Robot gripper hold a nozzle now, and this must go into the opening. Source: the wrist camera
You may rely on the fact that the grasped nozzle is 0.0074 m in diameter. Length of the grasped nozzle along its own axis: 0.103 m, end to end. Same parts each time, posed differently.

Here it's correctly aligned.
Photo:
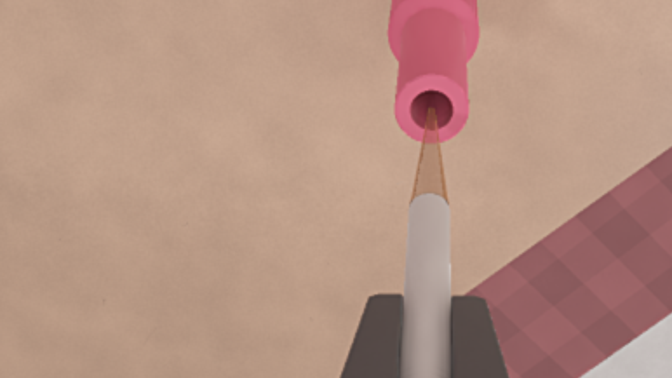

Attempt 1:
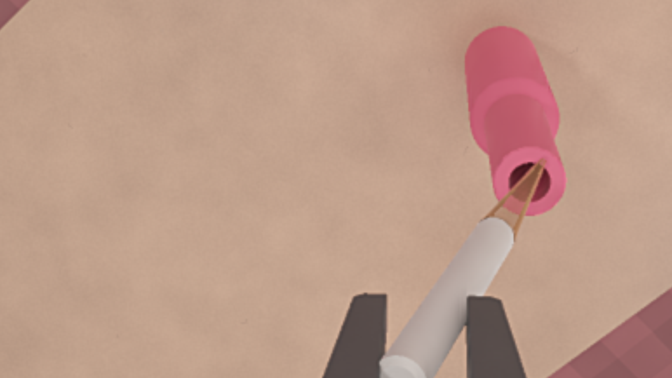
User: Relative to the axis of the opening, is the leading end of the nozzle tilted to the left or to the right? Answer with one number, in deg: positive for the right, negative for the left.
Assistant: 15
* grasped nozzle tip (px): (543,161)
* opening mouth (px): (529,182)
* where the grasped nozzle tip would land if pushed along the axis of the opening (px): (542,157)

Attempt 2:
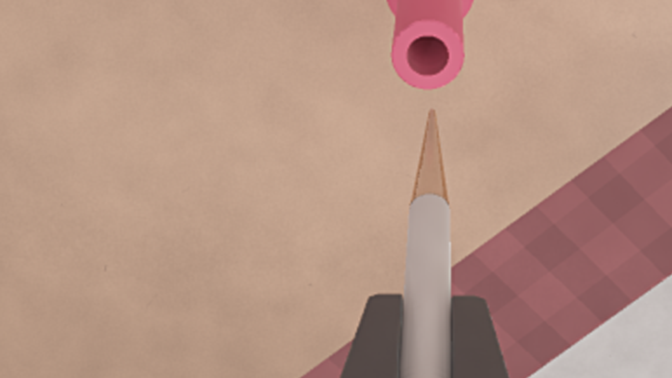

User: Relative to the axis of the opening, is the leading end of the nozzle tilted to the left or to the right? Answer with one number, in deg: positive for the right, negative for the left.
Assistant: 0
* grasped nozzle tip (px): (432,112)
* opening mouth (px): (427,55)
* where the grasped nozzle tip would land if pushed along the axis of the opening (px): (432,93)

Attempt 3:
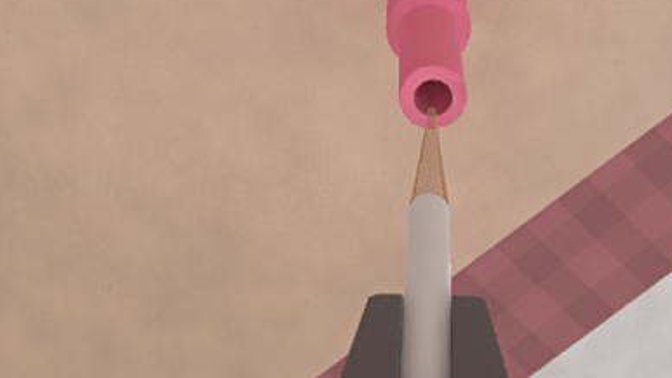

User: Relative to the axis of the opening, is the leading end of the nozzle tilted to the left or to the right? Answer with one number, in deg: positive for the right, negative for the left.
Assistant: 2
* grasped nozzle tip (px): (431,110)
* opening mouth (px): (433,98)
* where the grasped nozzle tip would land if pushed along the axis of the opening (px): (429,72)

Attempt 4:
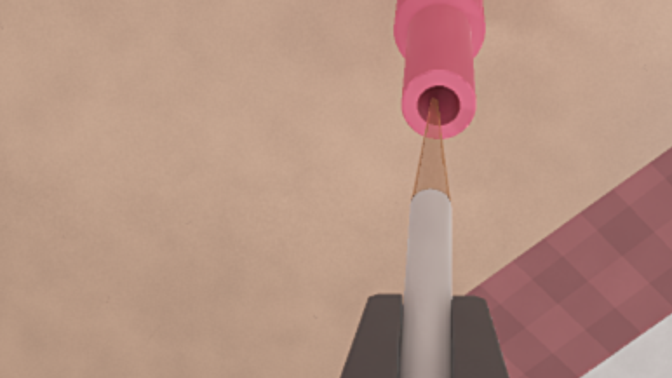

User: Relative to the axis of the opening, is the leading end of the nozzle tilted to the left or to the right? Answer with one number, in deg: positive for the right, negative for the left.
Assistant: 0
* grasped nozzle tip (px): (434,101)
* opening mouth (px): (438,105)
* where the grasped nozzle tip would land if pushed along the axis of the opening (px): (434,100)

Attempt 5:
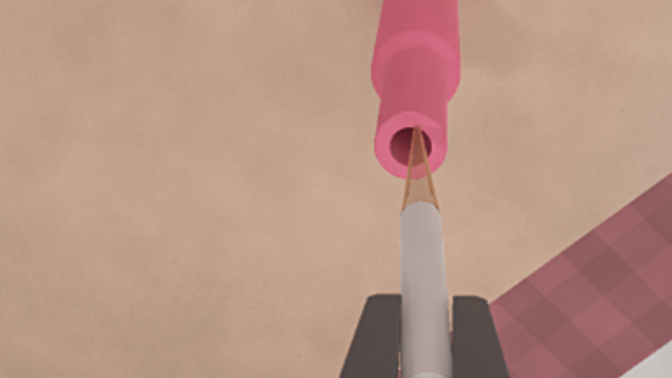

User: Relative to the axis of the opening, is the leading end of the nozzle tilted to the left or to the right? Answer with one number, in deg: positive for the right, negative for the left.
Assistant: -2
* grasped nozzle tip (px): (416,127)
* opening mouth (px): (410,146)
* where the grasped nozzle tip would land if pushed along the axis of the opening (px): (416,127)

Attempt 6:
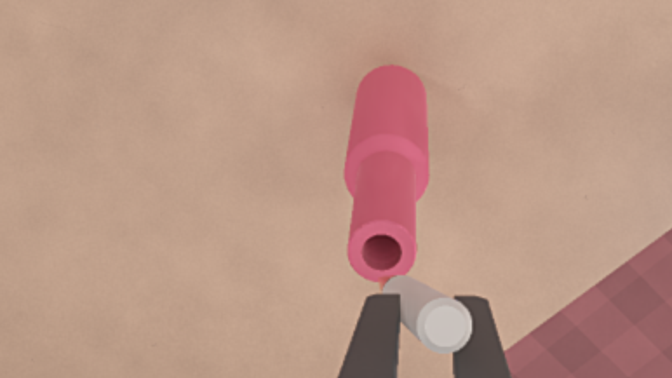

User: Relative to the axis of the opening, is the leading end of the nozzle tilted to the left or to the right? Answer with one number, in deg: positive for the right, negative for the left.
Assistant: -5
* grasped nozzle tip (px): (380,279)
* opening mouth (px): (381,252)
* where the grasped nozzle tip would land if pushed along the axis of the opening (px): (382,259)

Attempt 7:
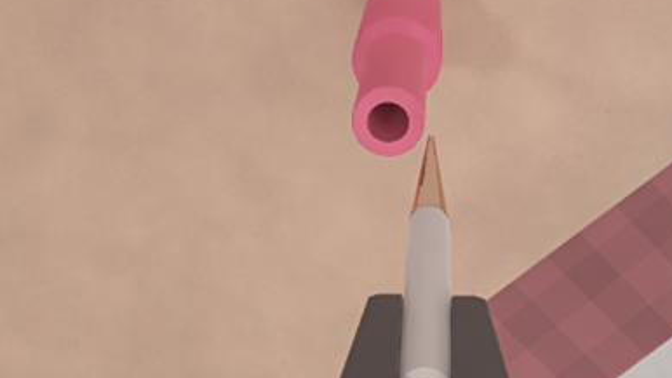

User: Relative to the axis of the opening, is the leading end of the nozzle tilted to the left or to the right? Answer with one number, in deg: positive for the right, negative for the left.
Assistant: 0
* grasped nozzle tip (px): (431,138)
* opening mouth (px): (388,122)
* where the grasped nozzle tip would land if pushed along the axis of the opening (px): (431,135)
